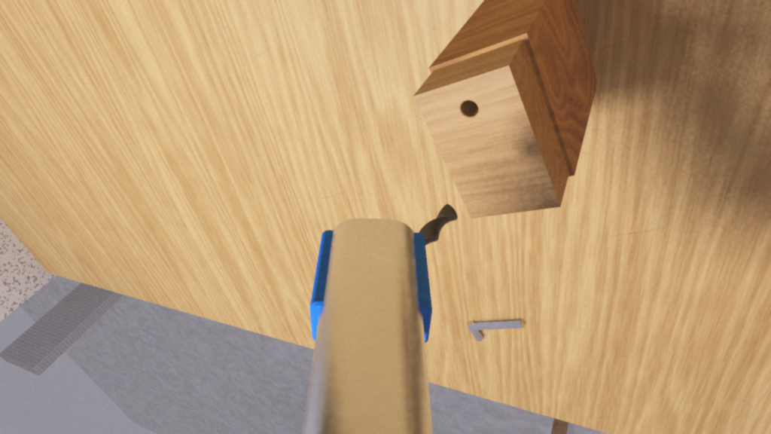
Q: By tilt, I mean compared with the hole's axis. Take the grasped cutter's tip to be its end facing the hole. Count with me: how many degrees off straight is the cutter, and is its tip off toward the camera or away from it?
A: 11 degrees, away from the camera.
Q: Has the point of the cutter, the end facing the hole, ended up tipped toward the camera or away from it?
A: Away from it
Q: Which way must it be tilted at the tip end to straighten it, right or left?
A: left
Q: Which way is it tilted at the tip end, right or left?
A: right
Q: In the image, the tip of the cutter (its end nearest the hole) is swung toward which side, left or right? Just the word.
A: right
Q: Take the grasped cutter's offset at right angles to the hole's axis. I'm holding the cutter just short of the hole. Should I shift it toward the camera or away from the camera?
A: I should shift it toward the camera.
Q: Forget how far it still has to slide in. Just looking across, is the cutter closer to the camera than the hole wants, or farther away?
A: farther away
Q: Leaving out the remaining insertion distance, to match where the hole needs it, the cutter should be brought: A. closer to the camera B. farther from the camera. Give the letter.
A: A
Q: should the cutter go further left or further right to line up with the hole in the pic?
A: further left
